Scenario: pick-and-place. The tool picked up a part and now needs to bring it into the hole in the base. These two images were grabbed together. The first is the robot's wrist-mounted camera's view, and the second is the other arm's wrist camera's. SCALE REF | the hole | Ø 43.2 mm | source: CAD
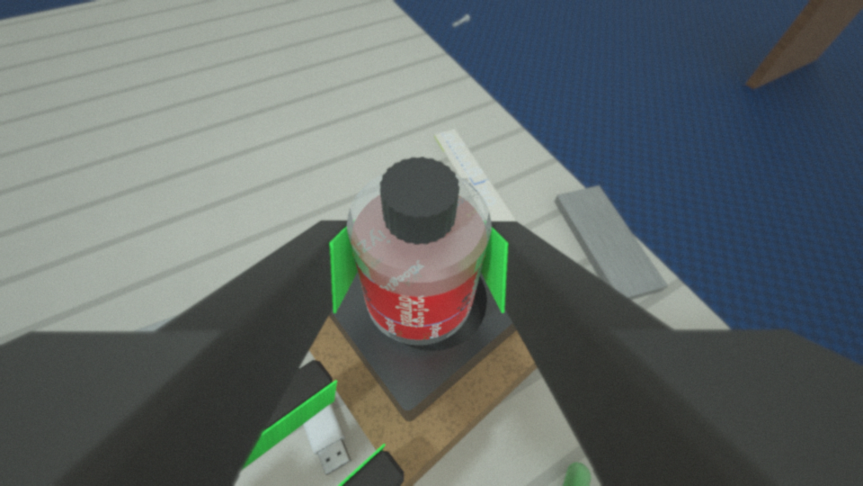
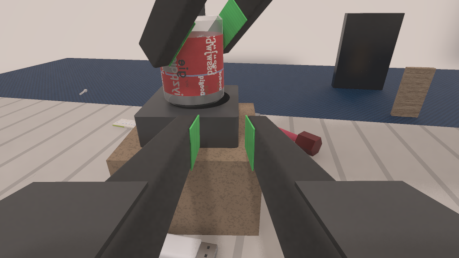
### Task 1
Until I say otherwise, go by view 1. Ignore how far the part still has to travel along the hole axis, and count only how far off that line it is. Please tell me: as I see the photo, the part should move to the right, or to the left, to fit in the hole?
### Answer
To the right
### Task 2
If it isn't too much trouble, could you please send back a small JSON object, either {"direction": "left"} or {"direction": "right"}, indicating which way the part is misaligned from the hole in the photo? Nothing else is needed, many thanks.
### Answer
{"direction": "left"}
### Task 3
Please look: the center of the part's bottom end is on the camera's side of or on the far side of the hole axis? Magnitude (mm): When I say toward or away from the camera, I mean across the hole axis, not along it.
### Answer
camera's side, 0.7 mm
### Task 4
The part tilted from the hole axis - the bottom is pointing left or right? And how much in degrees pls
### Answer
0 degrees
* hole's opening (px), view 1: (431, 296)
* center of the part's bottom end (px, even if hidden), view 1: (419, 295)
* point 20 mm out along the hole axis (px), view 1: (433, 271)
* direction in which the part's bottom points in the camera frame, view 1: [-0.03, 0.55, 0.83]
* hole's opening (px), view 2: (199, 97)
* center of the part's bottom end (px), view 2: (194, 97)
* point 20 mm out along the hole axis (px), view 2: (197, 69)
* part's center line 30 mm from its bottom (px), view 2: (191, 52)
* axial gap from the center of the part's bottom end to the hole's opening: 1.9 mm
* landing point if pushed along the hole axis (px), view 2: (195, 99)
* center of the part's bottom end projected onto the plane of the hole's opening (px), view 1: (419, 297)
